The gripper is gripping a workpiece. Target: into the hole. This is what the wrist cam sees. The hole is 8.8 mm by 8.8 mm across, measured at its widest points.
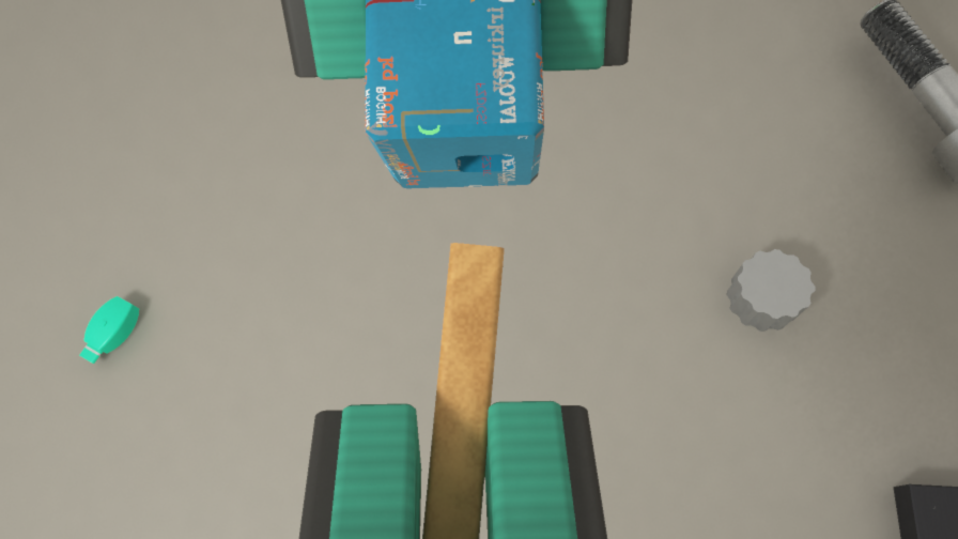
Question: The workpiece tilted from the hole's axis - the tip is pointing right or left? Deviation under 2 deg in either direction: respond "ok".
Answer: right
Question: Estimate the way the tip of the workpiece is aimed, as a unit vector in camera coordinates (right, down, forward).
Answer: [0.09, -0.99, 0.13]
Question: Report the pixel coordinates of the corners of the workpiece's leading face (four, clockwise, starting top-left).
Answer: (450, 242), (505, 247), (501, 255), (450, 250)
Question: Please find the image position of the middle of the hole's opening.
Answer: (485, 163)
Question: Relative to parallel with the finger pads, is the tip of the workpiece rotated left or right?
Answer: right
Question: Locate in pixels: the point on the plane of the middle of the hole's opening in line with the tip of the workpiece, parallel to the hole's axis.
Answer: (475, 164)
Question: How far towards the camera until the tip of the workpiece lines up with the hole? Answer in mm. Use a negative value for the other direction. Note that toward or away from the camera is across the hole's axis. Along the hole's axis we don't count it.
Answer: 0.1
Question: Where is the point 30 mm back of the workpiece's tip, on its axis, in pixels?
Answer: (458, 454)
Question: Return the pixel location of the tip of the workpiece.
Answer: (476, 249)
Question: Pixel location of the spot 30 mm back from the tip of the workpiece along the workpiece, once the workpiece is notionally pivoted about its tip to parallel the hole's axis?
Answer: (480, 455)
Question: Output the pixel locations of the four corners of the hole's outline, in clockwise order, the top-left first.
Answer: (454, 156), (514, 154), (514, 170), (458, 172)
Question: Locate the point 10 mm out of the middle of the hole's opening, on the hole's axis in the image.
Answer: (486, 228)
